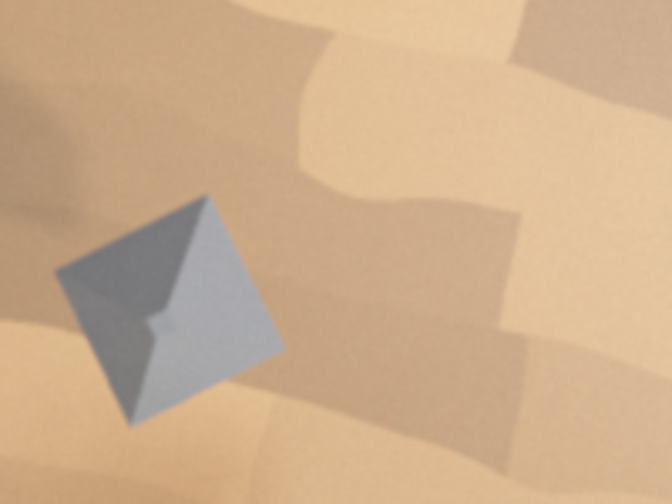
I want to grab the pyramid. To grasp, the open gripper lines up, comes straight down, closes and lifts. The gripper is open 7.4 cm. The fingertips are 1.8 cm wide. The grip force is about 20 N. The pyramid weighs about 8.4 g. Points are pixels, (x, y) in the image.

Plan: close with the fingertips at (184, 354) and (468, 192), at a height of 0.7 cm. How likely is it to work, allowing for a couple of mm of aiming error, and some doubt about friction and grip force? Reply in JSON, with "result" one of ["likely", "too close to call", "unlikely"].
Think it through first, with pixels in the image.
Way in: a finger hits the pyramid at (154, 326).
Answer: {"result": "unlikely"}
